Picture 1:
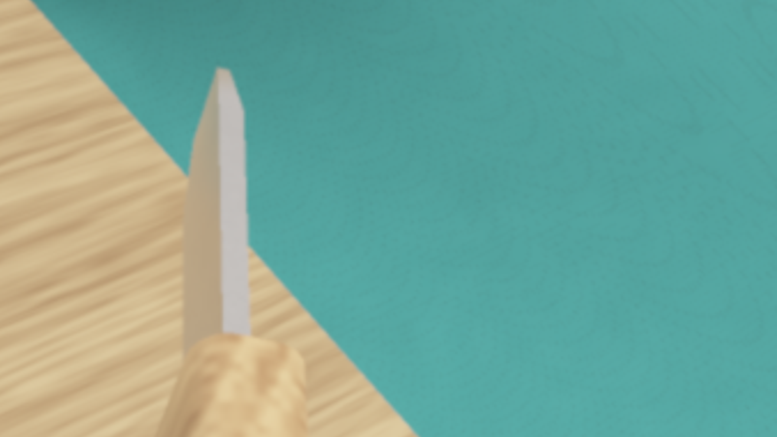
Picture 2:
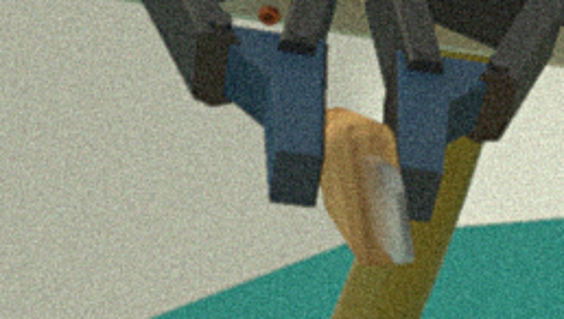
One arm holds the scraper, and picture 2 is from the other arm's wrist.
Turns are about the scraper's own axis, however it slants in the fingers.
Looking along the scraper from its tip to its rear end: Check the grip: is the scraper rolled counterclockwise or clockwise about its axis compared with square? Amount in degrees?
16 deg counterclockwise
